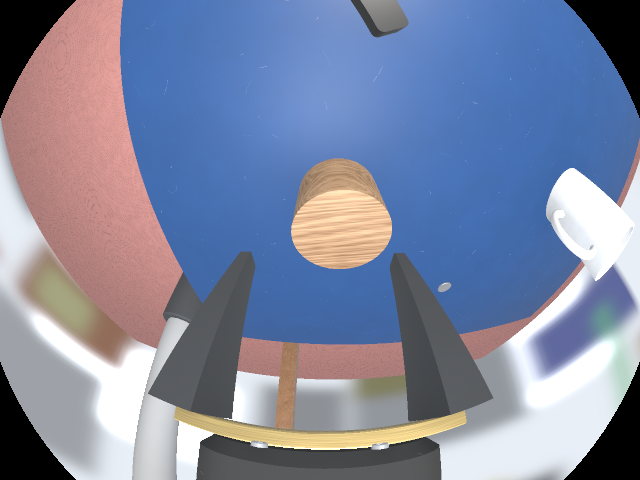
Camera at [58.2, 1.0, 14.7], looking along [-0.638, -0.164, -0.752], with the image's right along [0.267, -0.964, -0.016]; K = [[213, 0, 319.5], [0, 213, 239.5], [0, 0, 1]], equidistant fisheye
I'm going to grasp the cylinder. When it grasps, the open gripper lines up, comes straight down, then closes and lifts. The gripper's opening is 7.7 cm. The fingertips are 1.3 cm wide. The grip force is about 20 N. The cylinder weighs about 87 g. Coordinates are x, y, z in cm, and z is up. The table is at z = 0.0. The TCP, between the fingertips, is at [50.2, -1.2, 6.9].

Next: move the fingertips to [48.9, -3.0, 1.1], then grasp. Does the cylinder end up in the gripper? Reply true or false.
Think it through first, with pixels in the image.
Open fingertips: [291, 222] and [386, 223]
Their height above the table: 1.1 cm
Way in: clear.
The fingers overlap it by 3.8 cm from their tips.
Width at the pads: 5.9 cm
Once gripped, the pads press on it about 15° from head-on.
Weight: about 87 g
Center of mass: [339, 212], 1.9 cm horizontally from the middle of where it's gripped
The pads can hold that.
Answer: true

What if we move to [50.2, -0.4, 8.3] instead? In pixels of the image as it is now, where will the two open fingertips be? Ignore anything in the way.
[232, 275] and [384, 278]

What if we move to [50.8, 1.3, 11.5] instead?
[175, 315] and [364, 330]

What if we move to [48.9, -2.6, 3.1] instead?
[282, 237] and [387, 238]

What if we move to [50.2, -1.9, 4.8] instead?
[271, 237] and [394, 238]
